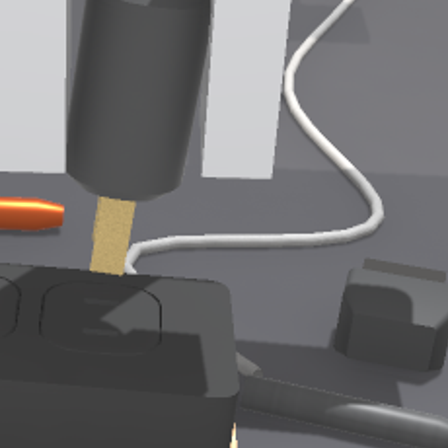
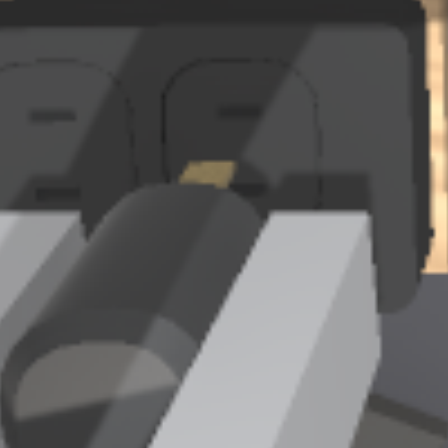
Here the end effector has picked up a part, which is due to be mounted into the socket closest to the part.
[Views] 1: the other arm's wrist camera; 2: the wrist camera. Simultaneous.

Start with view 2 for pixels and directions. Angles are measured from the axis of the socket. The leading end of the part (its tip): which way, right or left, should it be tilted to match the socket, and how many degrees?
Right, 4°

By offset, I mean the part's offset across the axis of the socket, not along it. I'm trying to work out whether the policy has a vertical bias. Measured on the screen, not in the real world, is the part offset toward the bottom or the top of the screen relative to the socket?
Bottom

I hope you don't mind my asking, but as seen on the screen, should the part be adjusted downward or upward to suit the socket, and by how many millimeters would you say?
Upward, 3 mm

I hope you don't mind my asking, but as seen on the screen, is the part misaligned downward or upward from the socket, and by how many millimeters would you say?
Downward, 3 mm
